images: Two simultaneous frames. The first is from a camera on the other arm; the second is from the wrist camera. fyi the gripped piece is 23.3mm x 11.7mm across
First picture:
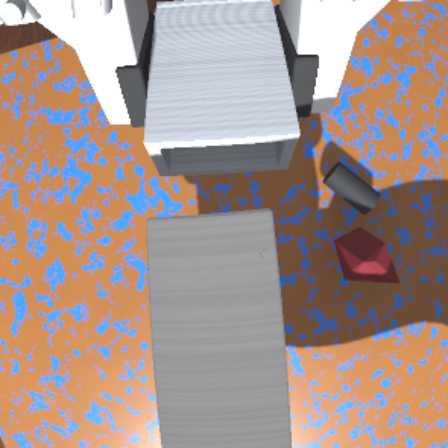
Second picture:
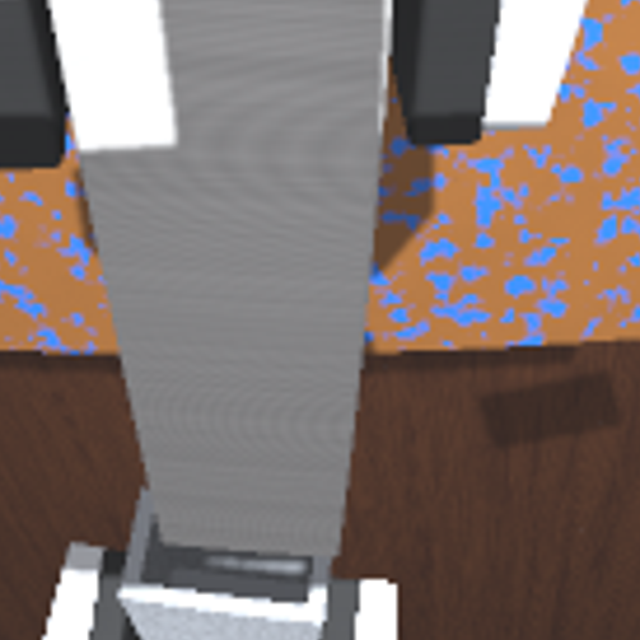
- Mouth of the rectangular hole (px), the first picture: (223, 158)
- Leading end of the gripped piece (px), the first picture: (210, 217)
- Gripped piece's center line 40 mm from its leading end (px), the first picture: (224, 408)
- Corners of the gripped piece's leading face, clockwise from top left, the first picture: (149, 217), (268, 208), (264, 215), (161, 223)
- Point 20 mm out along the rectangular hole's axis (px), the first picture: (228, 257)
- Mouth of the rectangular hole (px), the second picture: (229, 555)
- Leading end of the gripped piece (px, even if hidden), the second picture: (253, 514)
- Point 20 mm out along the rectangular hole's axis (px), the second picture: (224, 514)
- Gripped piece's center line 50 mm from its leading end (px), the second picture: (243, 301)
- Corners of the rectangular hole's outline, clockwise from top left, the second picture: (154, 505), (318, 525), (307, 605), (139, 583)
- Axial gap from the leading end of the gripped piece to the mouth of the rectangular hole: 11 mm
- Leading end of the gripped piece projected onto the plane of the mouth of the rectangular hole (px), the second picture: (254, 537)
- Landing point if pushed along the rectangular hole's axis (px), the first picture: (208, 165)
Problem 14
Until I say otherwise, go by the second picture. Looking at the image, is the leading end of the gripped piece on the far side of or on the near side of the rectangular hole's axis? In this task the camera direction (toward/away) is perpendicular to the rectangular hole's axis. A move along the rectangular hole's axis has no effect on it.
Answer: Far side
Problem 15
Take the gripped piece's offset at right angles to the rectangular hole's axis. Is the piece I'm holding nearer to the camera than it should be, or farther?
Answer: It's farther than it should be.
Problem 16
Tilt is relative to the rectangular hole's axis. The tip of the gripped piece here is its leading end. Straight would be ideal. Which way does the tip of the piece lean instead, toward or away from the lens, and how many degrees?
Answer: Toward the lens, 6.6°
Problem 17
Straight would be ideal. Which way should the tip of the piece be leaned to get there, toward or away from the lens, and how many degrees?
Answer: Away from the lens, 6.6°
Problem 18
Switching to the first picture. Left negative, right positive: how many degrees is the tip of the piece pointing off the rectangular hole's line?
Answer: -1.6°
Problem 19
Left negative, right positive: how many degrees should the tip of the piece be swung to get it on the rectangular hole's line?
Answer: 1.6°
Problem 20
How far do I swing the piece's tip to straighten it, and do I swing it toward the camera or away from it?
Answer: 6.4°, away from the camera
